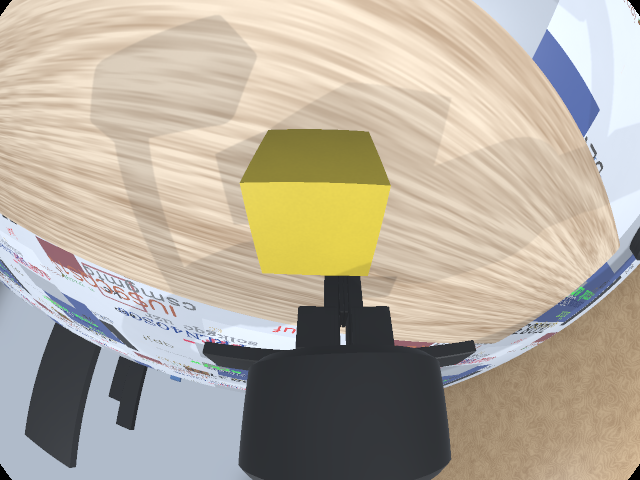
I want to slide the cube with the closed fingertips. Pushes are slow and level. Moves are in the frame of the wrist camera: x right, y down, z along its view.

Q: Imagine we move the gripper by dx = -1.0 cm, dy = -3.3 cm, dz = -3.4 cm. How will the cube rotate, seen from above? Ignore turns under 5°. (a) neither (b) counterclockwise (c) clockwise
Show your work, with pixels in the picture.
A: The push goes from (340, 276) to (321, 201).
In the picture, it goes mostly up.
The center of mass is at (316, 198). Projected to the push's height, it's at (317, 180).
The push's line passes through the center of mass.
Pushing up, through the center of mass, slides it with almost no turn.
Answer: a

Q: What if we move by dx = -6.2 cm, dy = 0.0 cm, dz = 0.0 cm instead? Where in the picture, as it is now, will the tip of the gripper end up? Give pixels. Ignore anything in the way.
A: (224, 274)

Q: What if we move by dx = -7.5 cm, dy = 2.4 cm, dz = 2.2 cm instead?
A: (220, 305)
